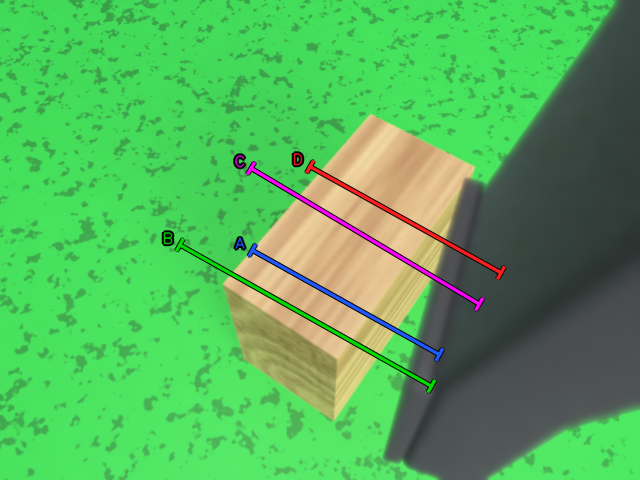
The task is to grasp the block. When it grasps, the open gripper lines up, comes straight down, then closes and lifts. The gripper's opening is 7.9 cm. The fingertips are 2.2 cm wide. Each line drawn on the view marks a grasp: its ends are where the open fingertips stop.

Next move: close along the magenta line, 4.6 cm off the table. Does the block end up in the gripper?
Yes.
